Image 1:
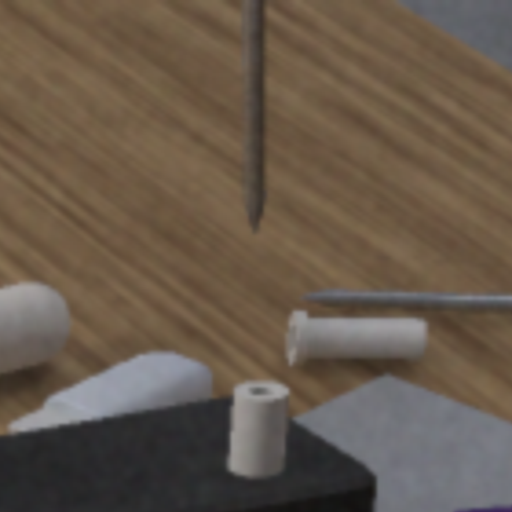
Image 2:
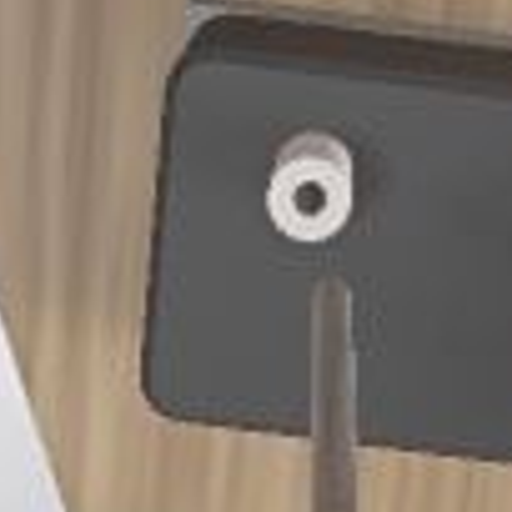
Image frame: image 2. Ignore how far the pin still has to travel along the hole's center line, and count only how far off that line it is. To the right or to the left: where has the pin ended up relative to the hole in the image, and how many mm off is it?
To the right, 2.8 mm
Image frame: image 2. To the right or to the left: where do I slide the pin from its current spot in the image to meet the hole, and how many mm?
To the left, 2.8 mm
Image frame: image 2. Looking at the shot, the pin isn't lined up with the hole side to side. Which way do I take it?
Left
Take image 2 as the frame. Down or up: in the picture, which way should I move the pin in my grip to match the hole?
up
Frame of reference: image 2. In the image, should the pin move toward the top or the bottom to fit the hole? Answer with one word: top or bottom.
top
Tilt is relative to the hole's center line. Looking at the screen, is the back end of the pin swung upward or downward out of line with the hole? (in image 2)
downward
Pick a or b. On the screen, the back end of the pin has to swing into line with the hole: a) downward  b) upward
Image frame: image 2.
b
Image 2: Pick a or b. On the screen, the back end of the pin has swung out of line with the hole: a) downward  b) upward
a
